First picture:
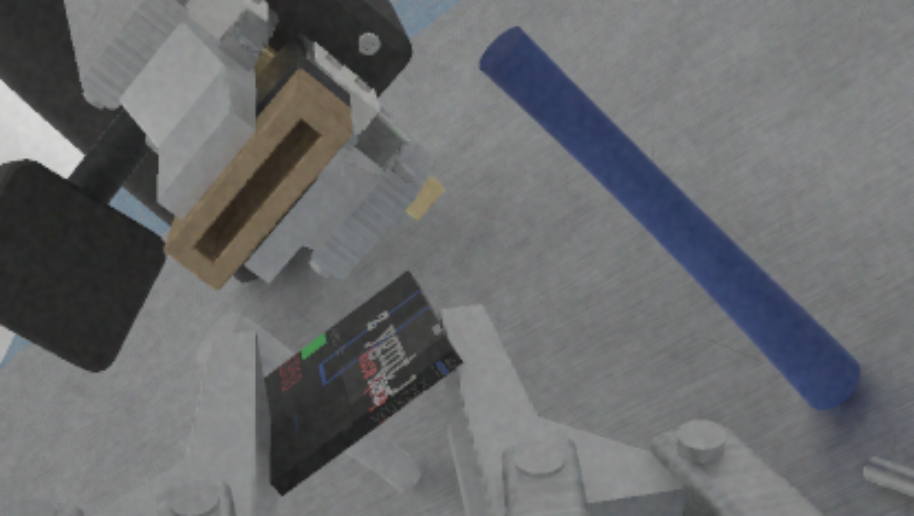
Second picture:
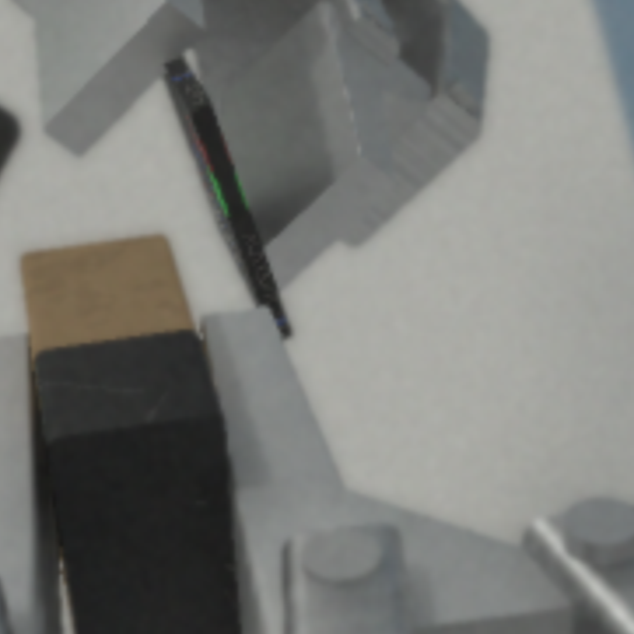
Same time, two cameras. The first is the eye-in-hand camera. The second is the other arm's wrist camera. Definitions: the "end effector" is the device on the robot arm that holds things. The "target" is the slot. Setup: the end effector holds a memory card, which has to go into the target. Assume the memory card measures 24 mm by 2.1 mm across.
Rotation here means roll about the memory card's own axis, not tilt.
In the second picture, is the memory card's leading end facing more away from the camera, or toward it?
Toward
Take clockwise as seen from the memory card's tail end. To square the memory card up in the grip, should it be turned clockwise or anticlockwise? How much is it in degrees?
30 deg clockwise
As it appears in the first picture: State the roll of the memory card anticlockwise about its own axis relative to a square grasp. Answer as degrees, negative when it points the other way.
30
